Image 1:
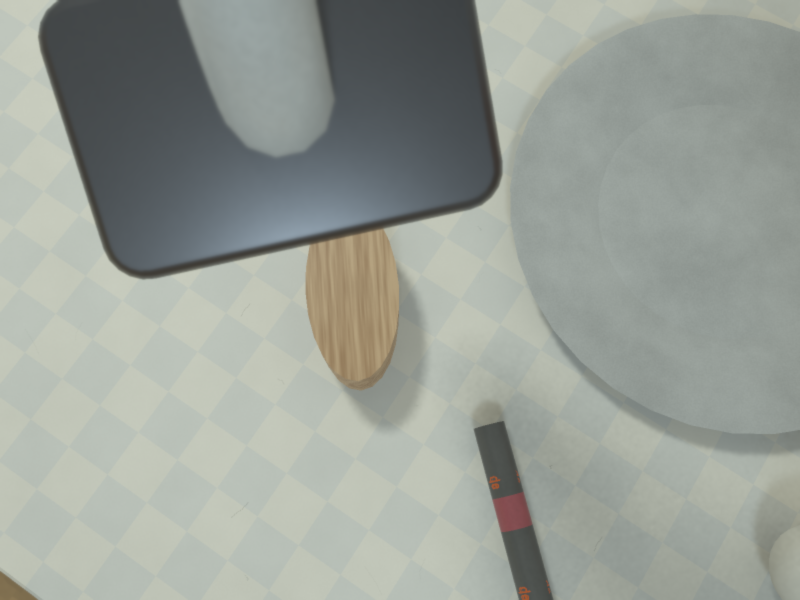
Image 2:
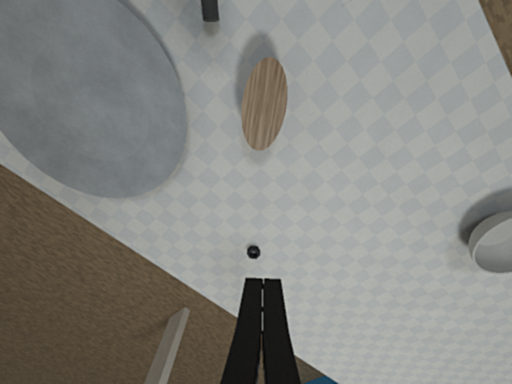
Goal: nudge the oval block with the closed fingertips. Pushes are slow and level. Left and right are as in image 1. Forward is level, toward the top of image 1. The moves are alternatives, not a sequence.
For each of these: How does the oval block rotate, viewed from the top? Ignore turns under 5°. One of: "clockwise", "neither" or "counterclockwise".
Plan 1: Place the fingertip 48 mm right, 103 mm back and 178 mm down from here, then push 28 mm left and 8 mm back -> clockwise
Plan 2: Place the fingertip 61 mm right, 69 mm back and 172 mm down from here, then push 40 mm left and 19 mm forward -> counterclockwise
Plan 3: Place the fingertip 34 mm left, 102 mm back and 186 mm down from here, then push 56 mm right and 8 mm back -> counterclockwise
